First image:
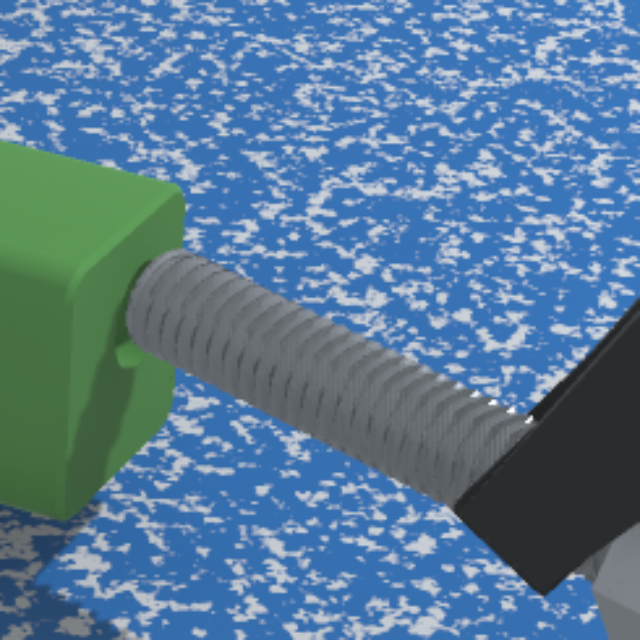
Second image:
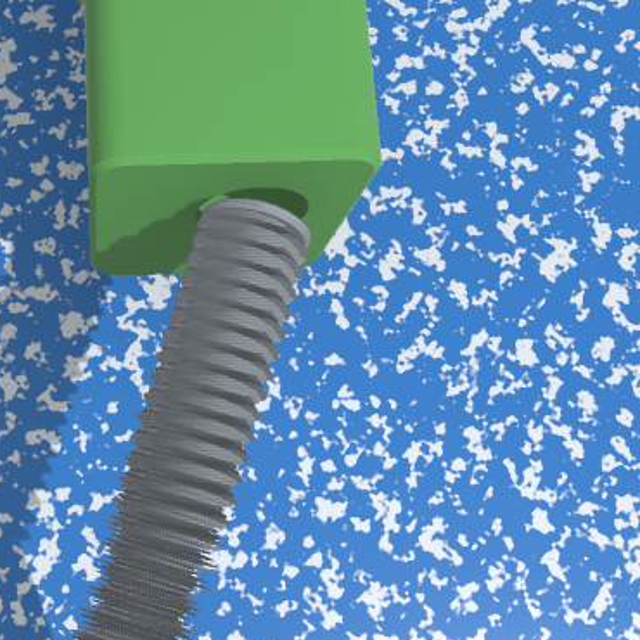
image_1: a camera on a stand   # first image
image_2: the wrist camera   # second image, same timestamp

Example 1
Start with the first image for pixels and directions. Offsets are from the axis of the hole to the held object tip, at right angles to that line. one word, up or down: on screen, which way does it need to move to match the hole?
down
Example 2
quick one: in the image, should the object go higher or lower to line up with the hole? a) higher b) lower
b
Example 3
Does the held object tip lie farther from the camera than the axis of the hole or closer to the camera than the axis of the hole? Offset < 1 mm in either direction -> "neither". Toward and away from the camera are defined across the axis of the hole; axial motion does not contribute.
Closer
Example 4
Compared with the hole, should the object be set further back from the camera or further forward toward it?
Further back
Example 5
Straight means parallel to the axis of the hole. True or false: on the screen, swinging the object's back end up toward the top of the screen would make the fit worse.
False
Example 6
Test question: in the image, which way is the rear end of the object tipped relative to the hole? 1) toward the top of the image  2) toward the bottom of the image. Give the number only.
2
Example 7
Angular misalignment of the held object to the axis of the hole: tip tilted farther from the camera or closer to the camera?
Farther
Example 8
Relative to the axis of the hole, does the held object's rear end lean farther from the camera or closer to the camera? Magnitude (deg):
16 degrees closer
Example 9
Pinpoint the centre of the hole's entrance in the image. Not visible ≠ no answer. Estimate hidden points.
(140, 314)
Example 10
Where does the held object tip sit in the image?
(162, 298)
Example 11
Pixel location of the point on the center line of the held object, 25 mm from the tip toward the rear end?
(266, 350)
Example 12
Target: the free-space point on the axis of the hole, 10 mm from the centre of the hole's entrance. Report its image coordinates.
(191, 328)
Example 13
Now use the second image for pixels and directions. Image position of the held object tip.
(256, 224)
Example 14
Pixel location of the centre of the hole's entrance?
(251, 213)
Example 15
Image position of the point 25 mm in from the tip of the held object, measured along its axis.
(216, 357)
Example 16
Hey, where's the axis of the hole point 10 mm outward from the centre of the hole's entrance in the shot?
(254, 265)
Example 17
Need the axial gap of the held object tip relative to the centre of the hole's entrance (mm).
4.2
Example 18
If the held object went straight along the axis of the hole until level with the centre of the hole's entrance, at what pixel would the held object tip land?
(254, 202)
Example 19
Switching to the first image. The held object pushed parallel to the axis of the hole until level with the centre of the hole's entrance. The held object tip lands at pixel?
(140, 292)
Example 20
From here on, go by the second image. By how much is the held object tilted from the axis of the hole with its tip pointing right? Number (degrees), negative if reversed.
+19
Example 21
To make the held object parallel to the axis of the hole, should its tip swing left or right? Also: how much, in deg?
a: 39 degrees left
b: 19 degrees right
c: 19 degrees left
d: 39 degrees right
c
